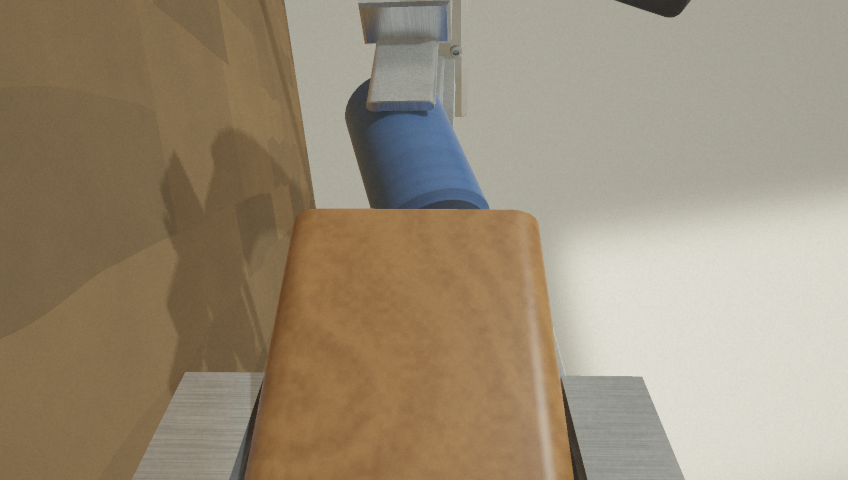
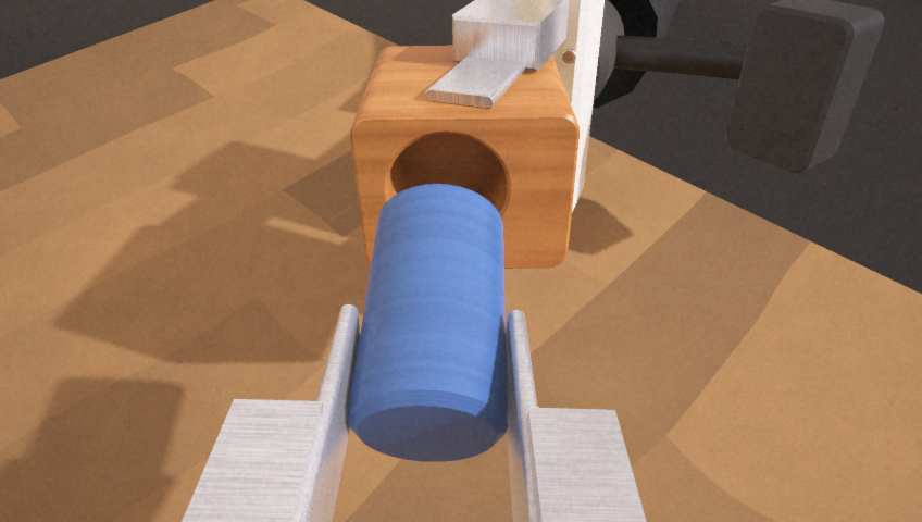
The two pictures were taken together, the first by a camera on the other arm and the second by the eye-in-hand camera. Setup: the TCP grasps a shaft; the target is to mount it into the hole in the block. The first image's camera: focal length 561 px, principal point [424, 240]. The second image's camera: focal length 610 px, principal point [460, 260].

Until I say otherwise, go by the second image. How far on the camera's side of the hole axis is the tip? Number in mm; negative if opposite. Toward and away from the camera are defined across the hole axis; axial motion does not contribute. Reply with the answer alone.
+2.0
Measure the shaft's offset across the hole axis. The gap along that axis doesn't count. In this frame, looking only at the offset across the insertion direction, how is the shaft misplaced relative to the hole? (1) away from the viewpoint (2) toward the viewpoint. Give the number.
2
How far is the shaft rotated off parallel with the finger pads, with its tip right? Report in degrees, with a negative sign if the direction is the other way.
+1
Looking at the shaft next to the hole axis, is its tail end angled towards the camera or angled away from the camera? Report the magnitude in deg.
Away, 16 deg
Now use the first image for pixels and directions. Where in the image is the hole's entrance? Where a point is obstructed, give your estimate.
[429, 298]
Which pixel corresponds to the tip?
[438, 234]
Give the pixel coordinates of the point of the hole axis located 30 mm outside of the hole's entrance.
[430, 202]
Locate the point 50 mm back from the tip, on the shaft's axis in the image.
[393, 114]
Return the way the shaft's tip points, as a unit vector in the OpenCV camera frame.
[0.27, 0.76, -0.60]
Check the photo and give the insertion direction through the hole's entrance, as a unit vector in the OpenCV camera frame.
[-0.01, 0.80, -0.60]
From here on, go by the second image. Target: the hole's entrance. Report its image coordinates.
[447, 190]
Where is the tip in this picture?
[440, 222]
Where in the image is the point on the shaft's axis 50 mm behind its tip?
[428, 419]
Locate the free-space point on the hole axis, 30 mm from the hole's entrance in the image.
[444, 254]
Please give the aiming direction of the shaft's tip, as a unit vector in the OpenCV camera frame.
[0.03, -0.78, 0.62]
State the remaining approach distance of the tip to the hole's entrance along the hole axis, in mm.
19.8 mm
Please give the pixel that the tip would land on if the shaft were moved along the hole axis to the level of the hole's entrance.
[443, 183]
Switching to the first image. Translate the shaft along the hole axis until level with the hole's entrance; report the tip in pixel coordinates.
[438, 301]
